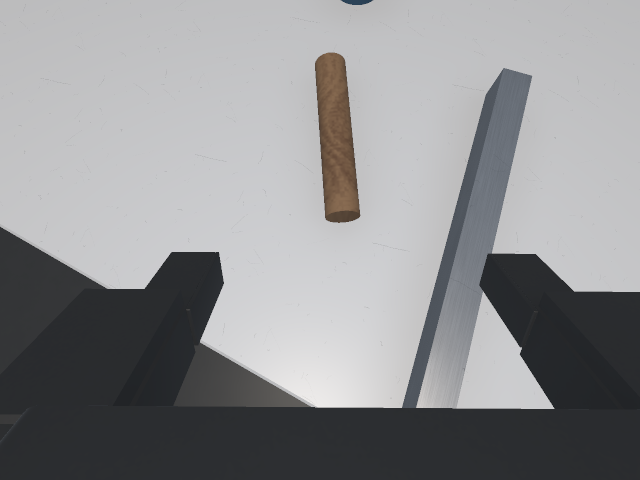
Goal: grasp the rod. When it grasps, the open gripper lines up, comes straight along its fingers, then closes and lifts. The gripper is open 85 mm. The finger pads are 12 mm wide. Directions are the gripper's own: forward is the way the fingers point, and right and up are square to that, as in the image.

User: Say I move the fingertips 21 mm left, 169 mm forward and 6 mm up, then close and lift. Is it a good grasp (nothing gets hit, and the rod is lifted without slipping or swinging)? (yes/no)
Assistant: yes

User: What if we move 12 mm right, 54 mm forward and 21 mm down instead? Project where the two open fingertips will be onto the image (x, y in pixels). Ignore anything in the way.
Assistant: (279, 243) and (452, 244)

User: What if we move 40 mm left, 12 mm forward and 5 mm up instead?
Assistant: (114, 235) and (356, 236)

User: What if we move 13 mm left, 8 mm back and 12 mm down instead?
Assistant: (181, 312) and (446, 313)
